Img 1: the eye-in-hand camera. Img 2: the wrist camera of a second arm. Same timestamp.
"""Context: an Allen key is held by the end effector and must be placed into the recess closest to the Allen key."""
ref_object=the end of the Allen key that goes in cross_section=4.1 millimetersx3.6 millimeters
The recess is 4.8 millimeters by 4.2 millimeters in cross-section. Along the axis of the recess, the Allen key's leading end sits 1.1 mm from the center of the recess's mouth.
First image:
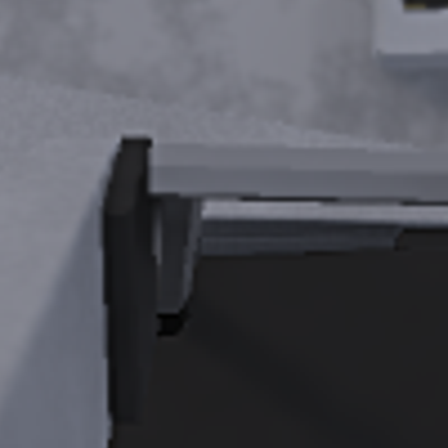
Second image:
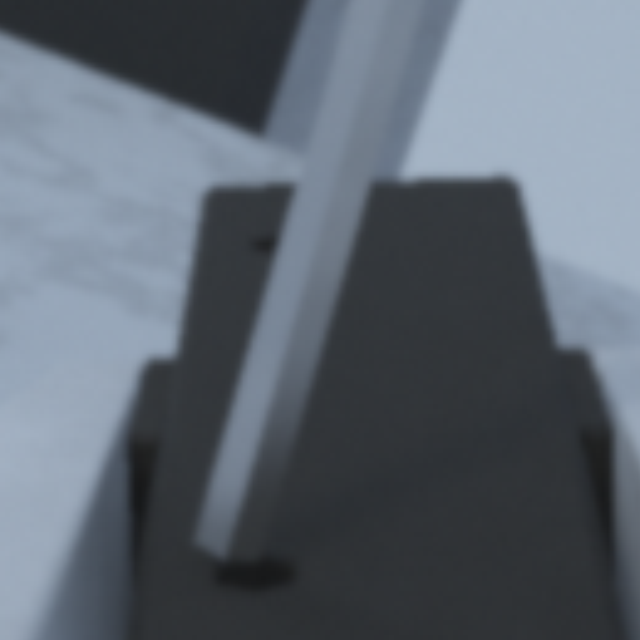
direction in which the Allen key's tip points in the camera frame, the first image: [0.02, 0.22, 0.97]
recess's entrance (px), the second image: (256, 571)
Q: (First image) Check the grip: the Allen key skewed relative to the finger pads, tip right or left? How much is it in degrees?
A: left, 5°
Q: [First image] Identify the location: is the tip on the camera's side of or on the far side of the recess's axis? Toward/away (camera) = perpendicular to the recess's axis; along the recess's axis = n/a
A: far side
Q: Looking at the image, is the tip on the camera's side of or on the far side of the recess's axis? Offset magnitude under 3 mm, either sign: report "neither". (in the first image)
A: neither
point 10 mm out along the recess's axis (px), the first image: (157, 271)
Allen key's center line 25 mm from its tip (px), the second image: (354, 110)
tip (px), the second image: (226, 549)
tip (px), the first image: (167, 295)
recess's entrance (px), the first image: (164, 315)
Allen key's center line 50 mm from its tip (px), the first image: (175, 211)
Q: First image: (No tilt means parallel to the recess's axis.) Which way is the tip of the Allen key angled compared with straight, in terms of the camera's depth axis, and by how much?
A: Away from the camera, 18°
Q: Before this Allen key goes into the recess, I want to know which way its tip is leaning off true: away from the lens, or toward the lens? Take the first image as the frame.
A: Away from the lens
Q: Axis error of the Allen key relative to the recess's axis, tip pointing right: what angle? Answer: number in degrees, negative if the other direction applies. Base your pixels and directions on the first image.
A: -2
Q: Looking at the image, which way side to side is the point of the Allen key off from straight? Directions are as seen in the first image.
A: Left
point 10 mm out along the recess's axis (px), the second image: (248, 398)
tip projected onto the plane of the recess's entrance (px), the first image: (168, 300)
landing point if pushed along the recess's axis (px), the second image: (227, 568)
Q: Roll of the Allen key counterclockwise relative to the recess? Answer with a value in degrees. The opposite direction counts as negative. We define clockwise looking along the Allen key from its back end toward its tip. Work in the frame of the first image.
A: -3
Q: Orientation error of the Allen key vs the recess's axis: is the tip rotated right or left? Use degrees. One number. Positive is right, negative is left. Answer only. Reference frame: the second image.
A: -18
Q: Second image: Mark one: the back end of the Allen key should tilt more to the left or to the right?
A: left
